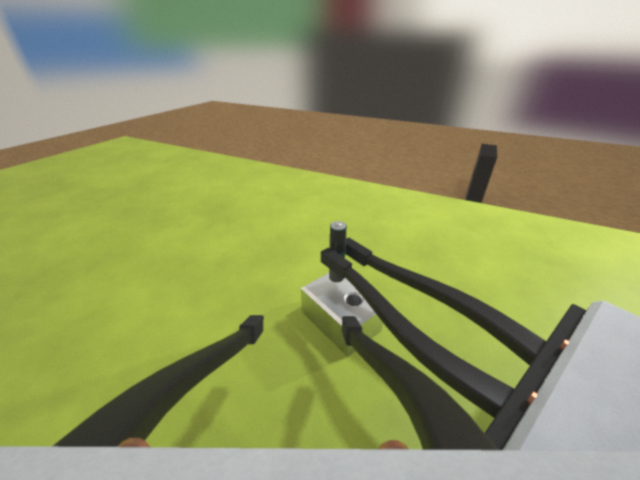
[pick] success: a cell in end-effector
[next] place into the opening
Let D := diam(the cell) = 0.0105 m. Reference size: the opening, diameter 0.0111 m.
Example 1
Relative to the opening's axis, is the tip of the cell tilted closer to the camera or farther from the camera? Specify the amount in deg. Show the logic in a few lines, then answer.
If it were straight, the cell would be seen about 48° from end-on
It's seen about 47° from end-on
Its rear end leans 48 - 47 = 1° closer to the camera, so its tip points farther from the camera
So: Farther, 1°
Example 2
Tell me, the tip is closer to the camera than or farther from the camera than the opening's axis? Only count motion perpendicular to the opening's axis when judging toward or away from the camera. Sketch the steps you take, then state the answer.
Tip at (336, 277), opening at (353, 298)
Gap along the axis ≈ 7.7 mm
Pushed straight in, it lands at (336, 285)
Its miss has a component of 11.4 px farther from the camera
Scale that way ≈ 1.01 px/mm
Offset = 11.4 / 1.01 = 11.3 mm
So: Farther
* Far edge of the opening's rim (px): (354, 293)
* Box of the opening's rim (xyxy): [345, 293, 362, 304]
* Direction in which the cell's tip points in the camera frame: [0.01, 0.81, 0.59]
